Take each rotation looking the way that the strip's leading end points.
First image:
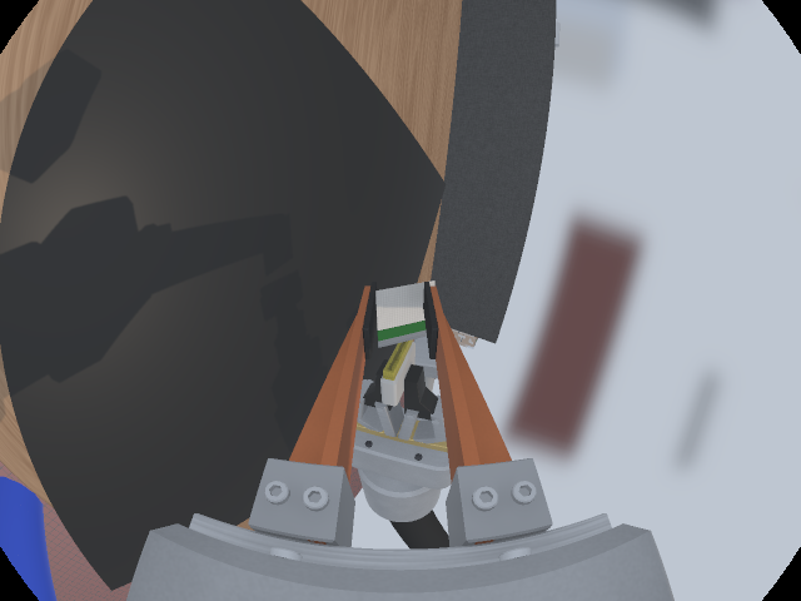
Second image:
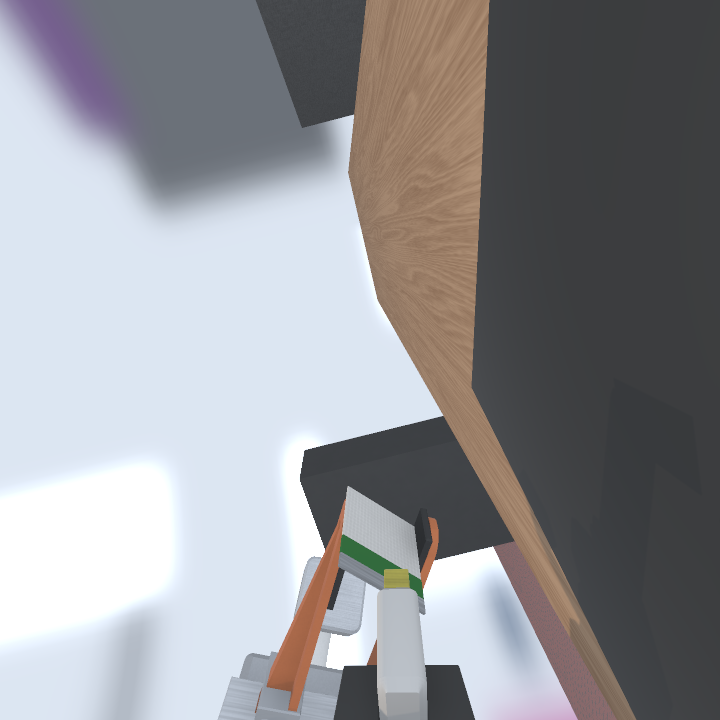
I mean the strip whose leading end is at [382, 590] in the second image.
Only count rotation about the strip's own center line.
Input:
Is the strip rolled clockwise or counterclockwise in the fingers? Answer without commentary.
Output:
Counterclockwise
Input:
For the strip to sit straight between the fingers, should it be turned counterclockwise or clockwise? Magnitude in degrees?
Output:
Clockwise, 22.2°
